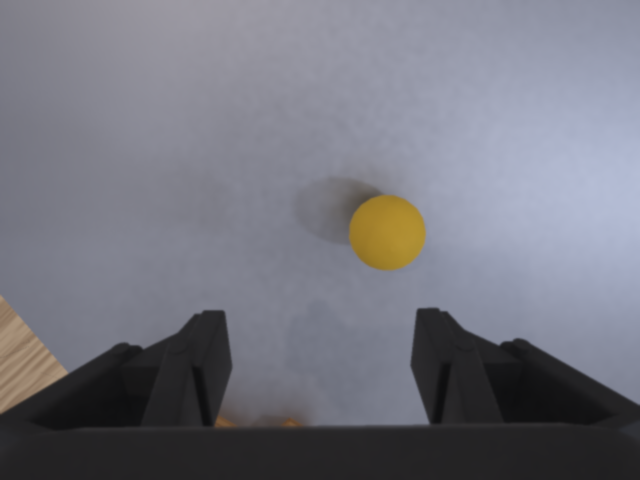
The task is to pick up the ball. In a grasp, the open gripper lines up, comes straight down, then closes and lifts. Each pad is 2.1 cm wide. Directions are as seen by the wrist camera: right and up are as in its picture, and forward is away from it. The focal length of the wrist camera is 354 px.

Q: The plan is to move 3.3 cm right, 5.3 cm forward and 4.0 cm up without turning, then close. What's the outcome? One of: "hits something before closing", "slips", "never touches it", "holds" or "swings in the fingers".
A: holds

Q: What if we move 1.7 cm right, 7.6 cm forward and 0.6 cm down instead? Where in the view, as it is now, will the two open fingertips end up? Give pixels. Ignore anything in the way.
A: [296, 312] and [407, 311]

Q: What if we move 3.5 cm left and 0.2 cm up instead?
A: [122, 334] and [306, 332]

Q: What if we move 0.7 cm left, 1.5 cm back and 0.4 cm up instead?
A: [191, 341] and [403, 338]

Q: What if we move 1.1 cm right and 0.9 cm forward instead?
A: [266, 332] and [436, 330]
